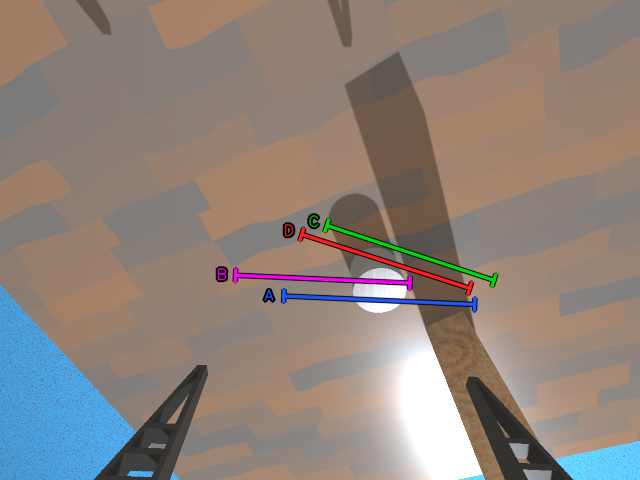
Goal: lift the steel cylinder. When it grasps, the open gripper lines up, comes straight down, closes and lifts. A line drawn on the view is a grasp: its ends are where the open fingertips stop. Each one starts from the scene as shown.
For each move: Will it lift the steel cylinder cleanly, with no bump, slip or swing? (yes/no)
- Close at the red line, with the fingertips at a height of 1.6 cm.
no
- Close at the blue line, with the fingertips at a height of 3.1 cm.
no
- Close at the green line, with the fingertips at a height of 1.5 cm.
no
